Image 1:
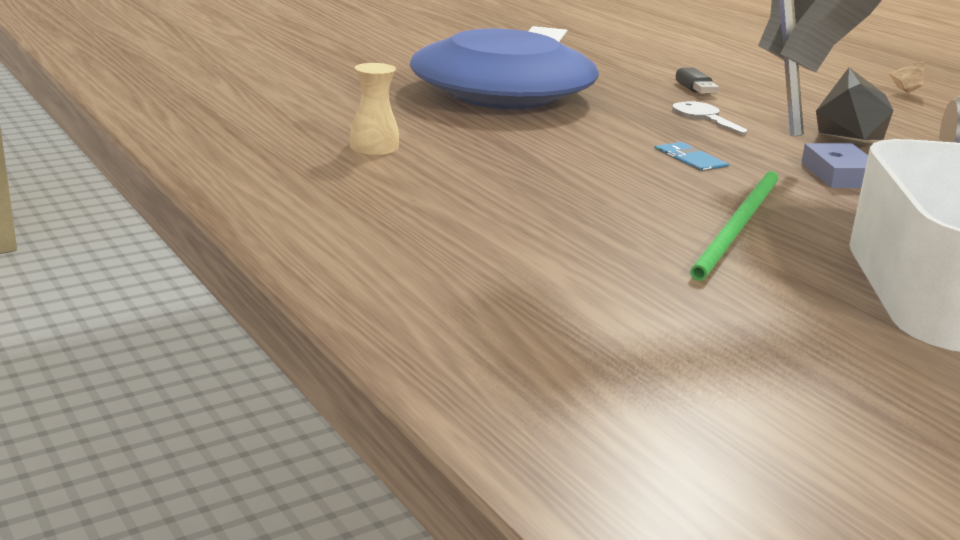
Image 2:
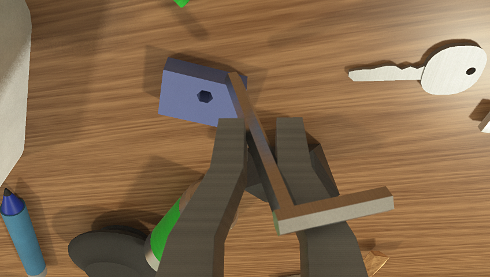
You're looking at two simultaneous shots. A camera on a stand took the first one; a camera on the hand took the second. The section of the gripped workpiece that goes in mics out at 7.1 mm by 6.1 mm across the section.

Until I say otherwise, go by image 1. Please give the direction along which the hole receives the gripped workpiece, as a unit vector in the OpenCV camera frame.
[-0.05, 0.91, 0.42]
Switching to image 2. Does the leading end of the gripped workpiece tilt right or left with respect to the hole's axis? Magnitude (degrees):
left, 13°
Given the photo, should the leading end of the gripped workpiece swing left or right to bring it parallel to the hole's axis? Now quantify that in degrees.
right, 13°
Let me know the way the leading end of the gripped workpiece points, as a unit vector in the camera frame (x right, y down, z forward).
[-0.22, -0.60, 0.77]
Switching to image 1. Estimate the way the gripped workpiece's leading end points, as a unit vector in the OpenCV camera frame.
[0.14, 0.96, 0.23]
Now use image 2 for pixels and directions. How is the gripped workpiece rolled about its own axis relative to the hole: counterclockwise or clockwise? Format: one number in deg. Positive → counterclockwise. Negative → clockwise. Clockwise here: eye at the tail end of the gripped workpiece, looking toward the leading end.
18
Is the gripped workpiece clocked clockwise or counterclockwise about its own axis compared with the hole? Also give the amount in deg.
counterclockwise, 18°
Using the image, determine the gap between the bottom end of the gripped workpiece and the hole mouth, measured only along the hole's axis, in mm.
7.0 mm
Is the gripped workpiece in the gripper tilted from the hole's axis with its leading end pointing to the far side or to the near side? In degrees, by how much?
far side, 9°
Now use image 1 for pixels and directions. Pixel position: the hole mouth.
[835, 154]
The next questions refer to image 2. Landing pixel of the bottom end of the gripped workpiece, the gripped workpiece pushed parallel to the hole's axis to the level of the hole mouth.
[233, 69]
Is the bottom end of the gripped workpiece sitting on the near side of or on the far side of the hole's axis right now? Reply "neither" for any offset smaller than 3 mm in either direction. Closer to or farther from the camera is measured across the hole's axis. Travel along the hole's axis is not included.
near side
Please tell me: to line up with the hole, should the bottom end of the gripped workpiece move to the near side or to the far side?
far side
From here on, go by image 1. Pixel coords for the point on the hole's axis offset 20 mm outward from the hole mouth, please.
[843, 117]
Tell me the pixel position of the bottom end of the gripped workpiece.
[797, 135]
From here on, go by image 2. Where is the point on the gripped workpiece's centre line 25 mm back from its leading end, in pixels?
[245, 110]
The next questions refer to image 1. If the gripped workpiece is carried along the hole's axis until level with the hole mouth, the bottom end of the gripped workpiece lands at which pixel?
[794, 148]
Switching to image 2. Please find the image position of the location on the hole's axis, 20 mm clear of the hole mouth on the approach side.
[199, 125]
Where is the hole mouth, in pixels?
[204, 96]
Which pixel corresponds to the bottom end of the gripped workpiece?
[232, 78]
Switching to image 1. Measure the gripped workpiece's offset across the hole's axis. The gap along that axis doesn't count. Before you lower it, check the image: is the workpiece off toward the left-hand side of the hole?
Yes
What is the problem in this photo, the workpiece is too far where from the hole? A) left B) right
A
